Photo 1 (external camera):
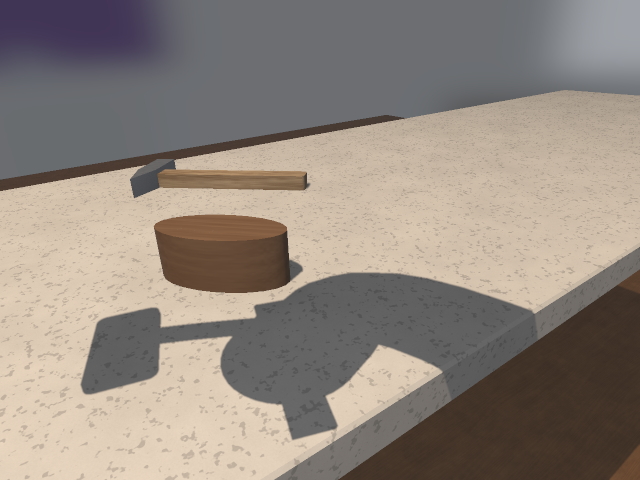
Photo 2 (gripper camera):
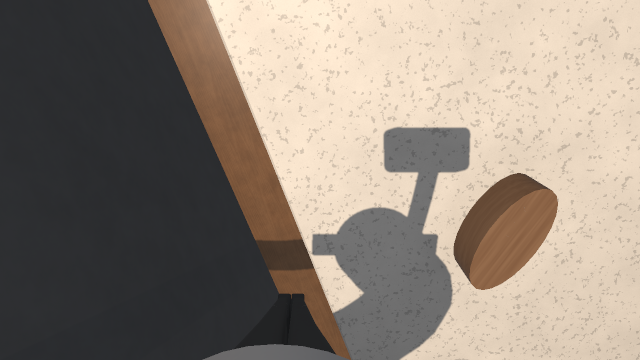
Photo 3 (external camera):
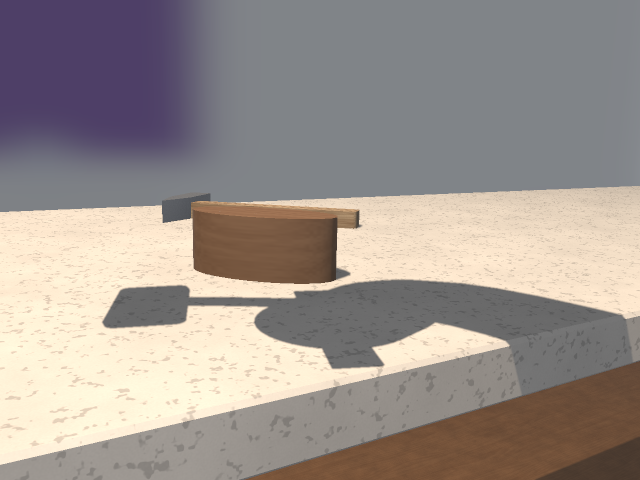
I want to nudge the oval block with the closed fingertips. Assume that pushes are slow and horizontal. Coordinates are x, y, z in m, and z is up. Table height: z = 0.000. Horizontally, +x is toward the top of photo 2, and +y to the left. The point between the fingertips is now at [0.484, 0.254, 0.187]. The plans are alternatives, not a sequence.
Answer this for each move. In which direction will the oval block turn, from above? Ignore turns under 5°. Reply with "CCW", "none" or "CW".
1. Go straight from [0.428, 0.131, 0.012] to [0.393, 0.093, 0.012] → CCW
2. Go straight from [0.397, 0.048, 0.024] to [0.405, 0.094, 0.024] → CW
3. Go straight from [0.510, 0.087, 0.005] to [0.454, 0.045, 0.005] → CW
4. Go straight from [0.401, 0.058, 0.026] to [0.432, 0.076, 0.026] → CCW
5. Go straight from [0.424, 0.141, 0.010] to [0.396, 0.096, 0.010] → CCW
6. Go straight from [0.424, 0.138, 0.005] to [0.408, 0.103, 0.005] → CCW
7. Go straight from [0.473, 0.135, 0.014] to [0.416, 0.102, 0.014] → CCW
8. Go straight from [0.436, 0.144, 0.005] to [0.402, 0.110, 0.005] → CCW
